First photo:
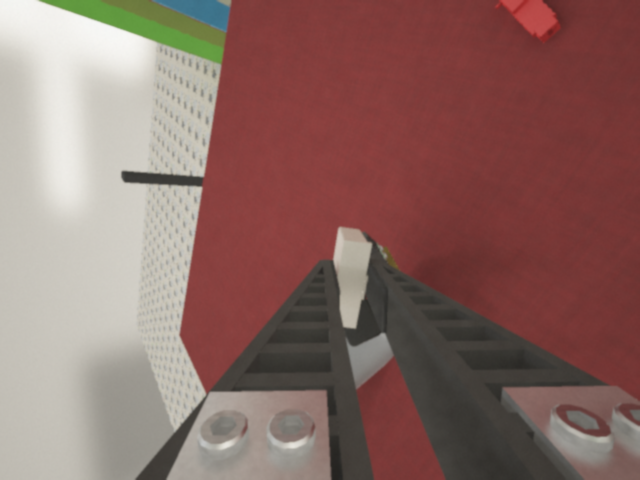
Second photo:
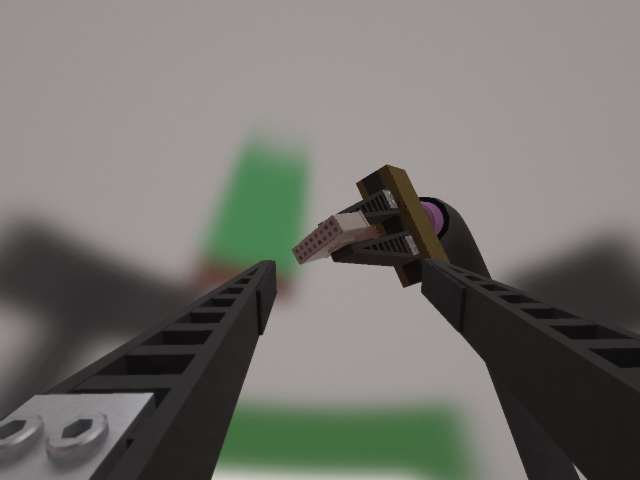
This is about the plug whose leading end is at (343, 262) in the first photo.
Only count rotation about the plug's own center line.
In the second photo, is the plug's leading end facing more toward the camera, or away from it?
Toward

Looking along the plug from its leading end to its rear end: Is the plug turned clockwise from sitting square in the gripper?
No

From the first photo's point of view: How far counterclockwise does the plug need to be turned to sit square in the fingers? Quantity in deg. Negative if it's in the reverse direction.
+9

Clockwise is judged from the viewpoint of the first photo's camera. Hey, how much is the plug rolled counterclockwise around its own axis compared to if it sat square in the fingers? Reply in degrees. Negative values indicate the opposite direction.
-9
